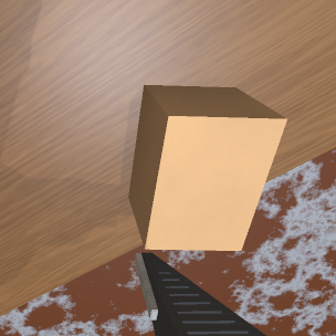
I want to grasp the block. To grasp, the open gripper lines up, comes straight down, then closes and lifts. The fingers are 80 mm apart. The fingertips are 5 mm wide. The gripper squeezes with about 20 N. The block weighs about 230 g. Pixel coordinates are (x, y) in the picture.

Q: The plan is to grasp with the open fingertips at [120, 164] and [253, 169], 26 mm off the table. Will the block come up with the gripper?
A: Yes
